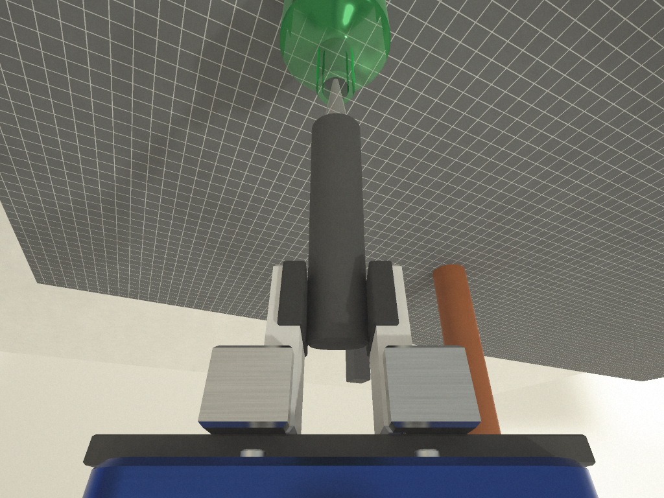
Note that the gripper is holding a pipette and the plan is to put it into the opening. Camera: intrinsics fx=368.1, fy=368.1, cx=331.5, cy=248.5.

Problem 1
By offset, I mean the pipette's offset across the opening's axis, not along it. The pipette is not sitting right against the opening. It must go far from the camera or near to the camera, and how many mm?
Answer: Far from the camera, by 7 mm.

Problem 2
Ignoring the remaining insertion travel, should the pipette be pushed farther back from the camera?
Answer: Yes.

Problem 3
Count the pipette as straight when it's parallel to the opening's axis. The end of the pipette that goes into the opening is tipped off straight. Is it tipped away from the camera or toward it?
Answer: toward
